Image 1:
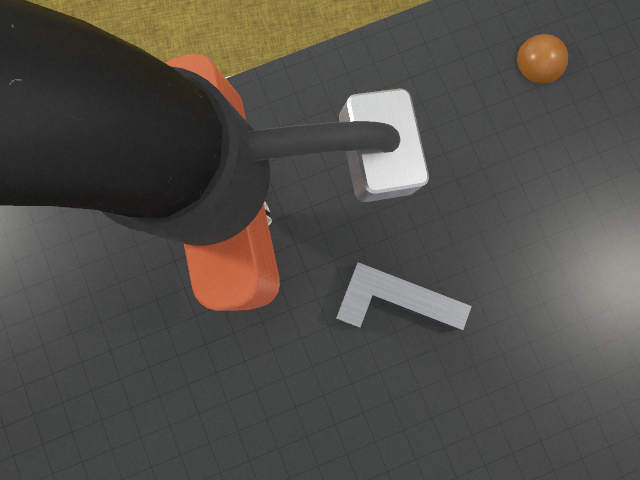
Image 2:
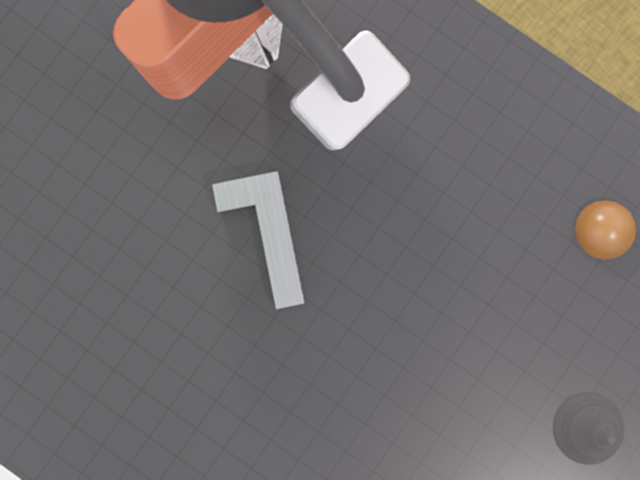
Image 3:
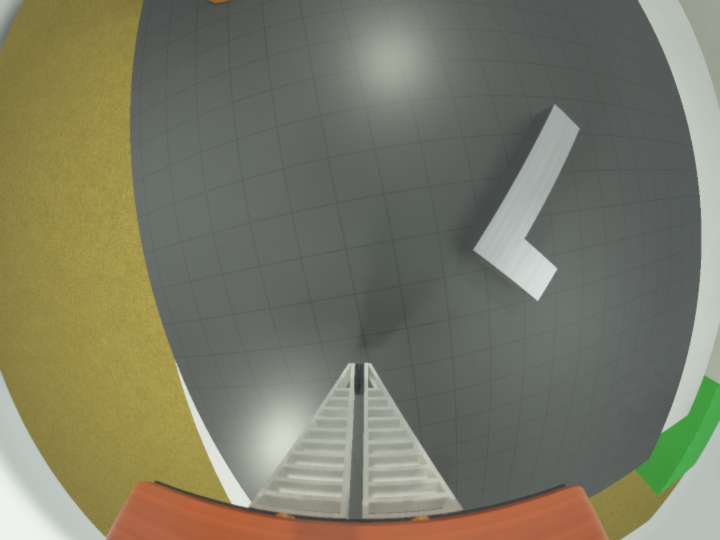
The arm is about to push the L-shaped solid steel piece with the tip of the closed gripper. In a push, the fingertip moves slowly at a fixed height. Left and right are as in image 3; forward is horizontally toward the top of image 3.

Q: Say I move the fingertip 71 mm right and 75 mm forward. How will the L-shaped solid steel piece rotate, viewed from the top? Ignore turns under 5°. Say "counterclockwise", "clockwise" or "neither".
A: neither

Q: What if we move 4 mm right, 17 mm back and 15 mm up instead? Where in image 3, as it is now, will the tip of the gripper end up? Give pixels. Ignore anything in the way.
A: (367, 415)

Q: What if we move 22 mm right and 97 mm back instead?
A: (393, 489)
